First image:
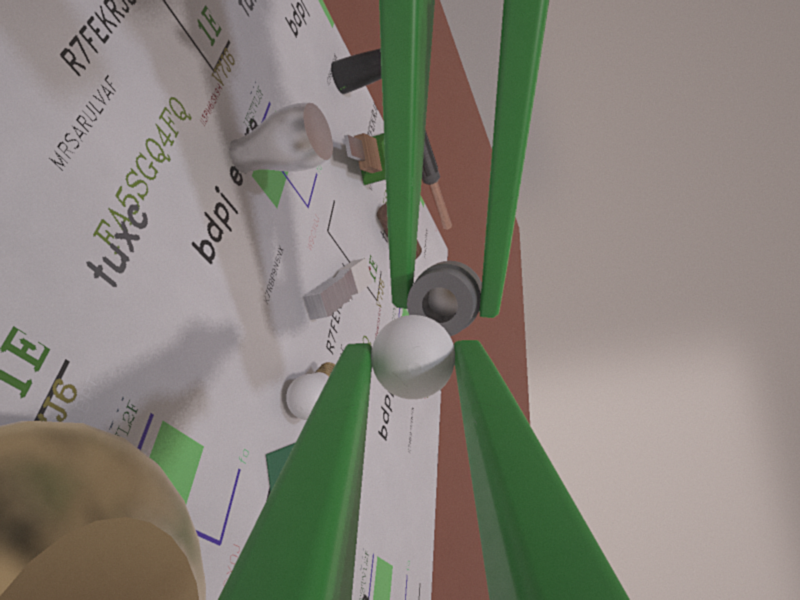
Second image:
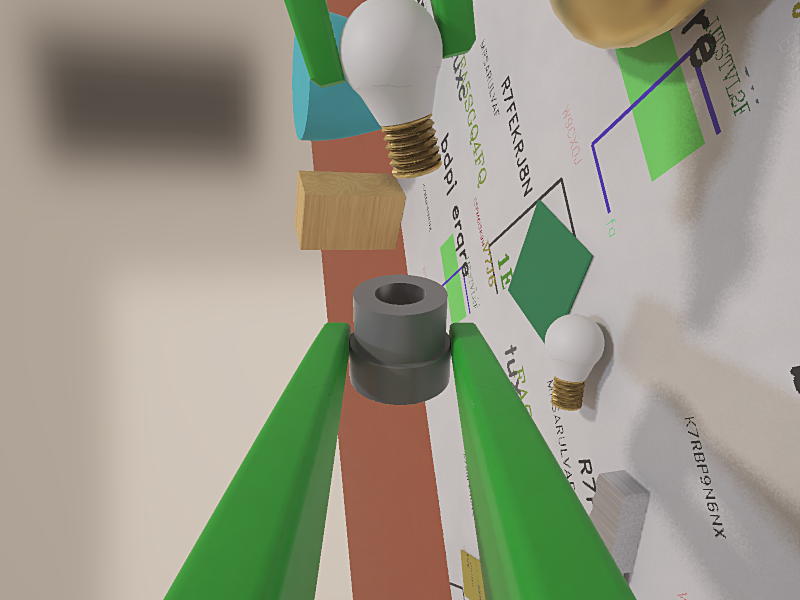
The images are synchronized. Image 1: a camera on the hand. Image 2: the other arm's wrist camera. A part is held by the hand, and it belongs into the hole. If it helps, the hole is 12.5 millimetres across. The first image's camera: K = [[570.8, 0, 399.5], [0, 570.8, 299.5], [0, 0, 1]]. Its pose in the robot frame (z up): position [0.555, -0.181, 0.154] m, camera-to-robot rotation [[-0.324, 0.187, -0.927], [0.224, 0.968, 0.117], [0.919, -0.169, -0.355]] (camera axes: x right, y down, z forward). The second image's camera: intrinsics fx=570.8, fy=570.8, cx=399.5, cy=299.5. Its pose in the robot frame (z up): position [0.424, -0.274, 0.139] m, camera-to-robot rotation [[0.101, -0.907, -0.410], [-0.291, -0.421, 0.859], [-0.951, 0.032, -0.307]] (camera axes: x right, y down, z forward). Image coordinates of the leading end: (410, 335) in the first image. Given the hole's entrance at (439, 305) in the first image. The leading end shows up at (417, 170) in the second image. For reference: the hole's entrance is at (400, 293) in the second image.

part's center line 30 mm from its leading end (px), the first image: (413, 361)
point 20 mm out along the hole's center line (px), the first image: (429, 316)
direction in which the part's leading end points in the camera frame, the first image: [-0.01, -0.16, 0.99]
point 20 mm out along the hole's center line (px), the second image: (400, 214)
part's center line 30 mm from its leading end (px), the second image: (385, 29)
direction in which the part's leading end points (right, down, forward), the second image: [0.24, 0.86, 0.45]
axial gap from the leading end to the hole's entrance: 29.2 mm
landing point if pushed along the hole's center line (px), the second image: (415, 286)
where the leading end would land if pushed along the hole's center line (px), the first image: (427, 316)

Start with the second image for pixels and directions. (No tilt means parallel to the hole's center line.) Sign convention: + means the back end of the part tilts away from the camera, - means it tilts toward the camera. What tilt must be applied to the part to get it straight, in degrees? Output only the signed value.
+2.2

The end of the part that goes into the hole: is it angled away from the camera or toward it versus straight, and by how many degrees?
Away from the camera, 2.2°

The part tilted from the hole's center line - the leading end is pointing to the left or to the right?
right

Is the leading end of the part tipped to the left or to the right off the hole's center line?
right

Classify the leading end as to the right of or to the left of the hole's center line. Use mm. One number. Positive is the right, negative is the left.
3.8

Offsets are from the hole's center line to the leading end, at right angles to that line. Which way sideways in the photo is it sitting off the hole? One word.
right

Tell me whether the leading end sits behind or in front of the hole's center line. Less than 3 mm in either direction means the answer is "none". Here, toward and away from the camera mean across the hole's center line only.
behind

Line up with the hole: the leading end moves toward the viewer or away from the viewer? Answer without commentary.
toward
